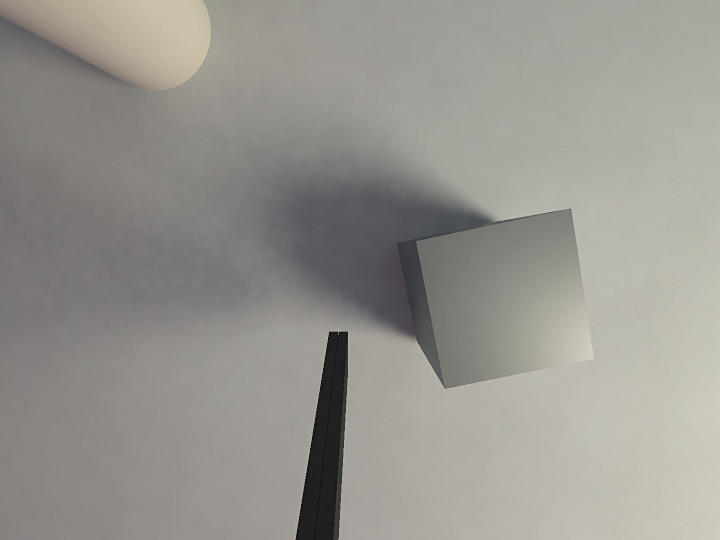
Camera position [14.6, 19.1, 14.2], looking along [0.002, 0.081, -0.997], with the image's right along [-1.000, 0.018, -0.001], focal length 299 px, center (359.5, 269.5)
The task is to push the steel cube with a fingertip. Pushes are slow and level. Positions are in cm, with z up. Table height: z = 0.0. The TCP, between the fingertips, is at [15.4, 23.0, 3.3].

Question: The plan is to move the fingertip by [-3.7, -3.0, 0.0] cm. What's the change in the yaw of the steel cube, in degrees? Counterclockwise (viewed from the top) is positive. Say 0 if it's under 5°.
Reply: -15

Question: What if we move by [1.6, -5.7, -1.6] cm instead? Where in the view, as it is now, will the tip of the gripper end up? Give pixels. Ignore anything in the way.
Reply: [299, 203]

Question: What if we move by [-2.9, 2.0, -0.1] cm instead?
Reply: [417, 399]
